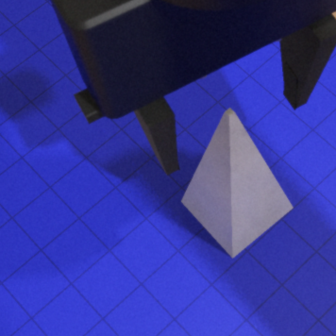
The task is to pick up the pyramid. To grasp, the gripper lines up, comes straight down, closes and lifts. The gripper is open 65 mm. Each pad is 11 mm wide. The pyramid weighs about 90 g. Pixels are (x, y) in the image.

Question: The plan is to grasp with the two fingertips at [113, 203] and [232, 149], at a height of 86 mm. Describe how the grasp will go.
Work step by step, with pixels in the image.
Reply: Way in: a finger hits the pyramid at [226, 114].
Answer: A finger hits the pyramid on the way in.
